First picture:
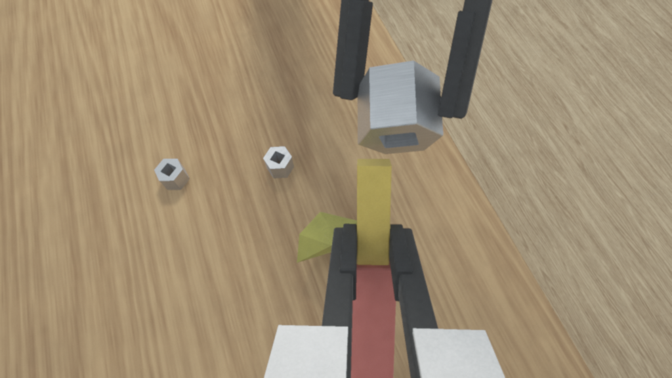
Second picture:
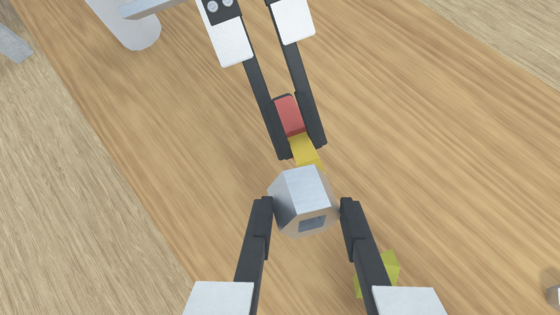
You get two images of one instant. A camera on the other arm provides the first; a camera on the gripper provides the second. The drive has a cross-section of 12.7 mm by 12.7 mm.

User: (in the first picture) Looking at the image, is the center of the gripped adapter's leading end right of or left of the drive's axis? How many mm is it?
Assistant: right, 9.3 mm
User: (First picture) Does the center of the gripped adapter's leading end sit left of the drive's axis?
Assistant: no
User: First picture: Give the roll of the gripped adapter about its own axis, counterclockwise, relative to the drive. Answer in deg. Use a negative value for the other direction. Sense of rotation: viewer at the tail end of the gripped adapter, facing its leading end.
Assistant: -14
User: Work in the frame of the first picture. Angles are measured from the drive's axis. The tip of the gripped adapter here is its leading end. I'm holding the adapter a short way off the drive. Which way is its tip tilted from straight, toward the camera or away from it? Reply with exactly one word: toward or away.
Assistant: toward
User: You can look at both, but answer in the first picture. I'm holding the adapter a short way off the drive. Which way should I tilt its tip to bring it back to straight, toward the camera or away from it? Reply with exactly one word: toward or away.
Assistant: away
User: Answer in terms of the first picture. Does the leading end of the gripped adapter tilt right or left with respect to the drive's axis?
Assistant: right
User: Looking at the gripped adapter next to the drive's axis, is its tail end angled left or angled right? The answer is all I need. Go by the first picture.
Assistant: left
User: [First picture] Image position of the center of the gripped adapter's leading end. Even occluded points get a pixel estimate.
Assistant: (399, 140)
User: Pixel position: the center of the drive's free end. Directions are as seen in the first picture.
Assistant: (373, 162)
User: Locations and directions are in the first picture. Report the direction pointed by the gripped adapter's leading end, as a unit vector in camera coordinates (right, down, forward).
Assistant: [-0.01, 0.97, -0.26]
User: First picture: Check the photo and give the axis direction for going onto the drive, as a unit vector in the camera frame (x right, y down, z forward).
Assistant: [0.01, 0.96, 0.28]
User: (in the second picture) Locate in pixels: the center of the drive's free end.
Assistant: (311, 171)
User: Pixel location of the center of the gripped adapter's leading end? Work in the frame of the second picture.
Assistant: (296, 182)
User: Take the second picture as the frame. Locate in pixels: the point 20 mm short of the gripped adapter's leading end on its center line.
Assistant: (309, 216)
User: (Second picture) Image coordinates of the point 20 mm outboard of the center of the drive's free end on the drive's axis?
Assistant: (319, 189)
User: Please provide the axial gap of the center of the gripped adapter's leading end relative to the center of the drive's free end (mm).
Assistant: 8.6 mm
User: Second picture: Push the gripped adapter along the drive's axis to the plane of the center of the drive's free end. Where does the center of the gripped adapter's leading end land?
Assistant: (294, 174)
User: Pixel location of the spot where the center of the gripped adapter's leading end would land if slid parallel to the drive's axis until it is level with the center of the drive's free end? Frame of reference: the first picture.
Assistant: (398, 163)
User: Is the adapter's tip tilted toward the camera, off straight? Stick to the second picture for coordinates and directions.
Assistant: Yes.
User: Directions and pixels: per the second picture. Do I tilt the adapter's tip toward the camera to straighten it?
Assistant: No.
